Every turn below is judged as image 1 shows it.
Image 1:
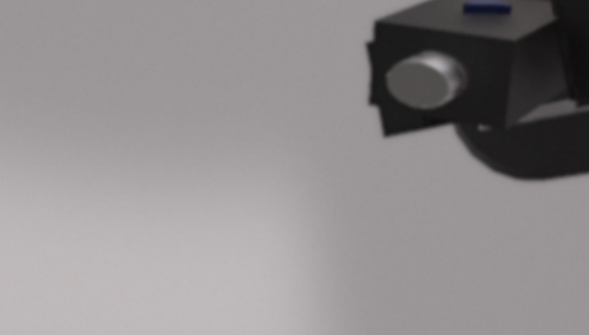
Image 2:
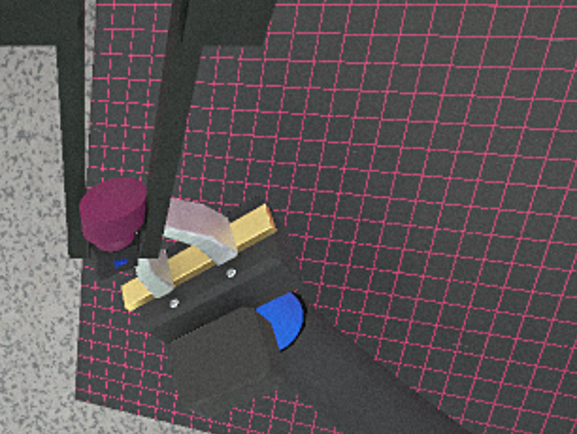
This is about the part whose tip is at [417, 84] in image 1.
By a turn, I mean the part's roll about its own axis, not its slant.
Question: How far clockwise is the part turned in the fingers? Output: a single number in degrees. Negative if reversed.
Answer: 21.2
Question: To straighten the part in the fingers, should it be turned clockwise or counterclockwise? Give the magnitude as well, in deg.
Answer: 21.2 degrees counterclockwise
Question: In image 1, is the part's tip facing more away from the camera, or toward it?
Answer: toward
